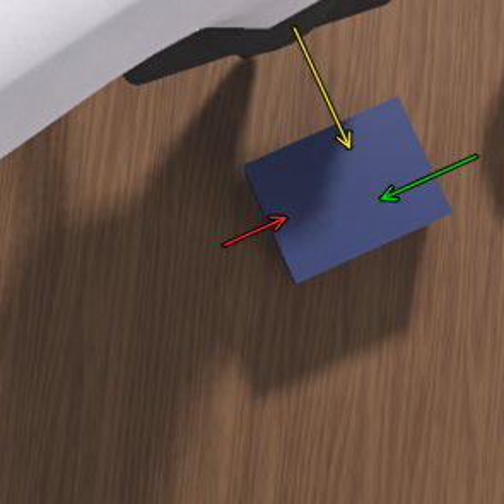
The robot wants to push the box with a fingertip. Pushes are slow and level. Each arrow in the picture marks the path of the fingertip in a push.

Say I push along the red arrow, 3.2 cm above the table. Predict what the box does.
It slides along with almost no turn.
